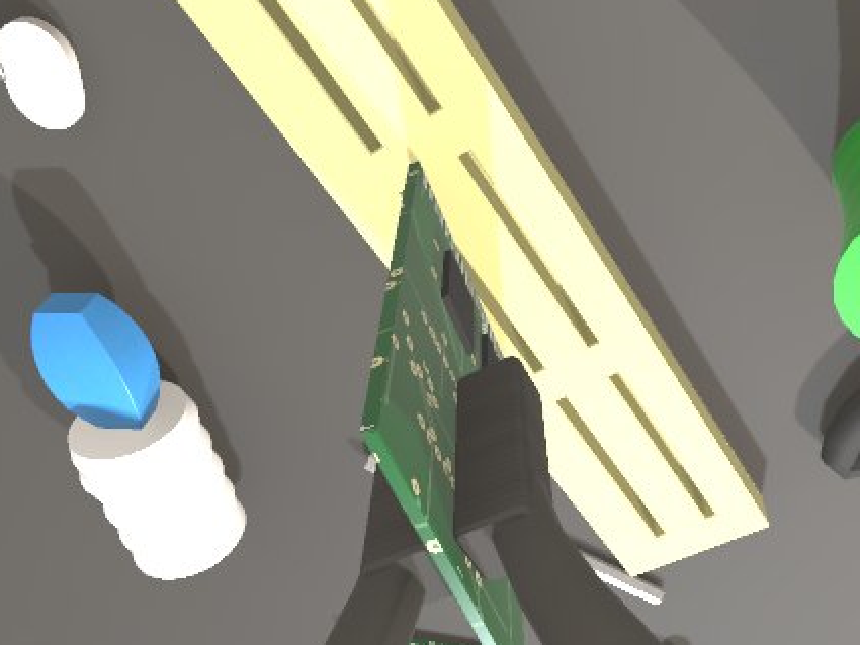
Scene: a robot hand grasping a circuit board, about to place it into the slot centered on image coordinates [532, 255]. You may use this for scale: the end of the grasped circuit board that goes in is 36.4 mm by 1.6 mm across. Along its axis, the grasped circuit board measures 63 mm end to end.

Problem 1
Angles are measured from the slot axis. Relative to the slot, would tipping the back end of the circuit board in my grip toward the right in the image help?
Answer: No

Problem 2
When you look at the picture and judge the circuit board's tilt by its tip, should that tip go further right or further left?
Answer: The tip should go further right.

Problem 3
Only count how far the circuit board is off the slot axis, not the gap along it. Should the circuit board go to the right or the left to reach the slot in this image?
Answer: The right

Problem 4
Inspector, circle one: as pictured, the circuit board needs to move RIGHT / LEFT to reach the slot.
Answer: Right

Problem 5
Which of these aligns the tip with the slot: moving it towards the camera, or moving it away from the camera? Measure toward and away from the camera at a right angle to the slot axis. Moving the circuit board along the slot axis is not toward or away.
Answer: towards

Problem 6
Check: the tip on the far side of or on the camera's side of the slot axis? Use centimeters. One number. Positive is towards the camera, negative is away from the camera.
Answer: -0.37

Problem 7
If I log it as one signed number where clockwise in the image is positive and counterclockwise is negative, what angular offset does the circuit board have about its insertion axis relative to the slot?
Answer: 13°

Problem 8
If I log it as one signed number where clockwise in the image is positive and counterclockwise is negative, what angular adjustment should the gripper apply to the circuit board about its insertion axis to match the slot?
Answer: -13°

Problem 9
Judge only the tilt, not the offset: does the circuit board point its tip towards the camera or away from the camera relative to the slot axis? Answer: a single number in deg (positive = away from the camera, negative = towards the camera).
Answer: 2

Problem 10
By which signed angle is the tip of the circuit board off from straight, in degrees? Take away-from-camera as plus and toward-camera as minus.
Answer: +2°

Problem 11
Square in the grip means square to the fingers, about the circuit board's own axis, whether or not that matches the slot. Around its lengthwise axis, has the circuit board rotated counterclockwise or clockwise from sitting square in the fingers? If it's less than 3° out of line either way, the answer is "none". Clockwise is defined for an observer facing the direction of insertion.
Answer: clockwise
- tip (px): (461, 272)
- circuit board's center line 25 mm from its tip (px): (459, 360)
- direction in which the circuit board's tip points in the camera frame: [0.00, -0.57, 0.82]
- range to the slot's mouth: 13.0 cm
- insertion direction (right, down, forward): [0.07, -0.60, 0.80]

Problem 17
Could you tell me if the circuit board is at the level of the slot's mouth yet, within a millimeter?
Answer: yes
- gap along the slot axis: 0.04 cm
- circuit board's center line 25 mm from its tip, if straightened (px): (446, 366)
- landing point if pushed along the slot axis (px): (462, 270)
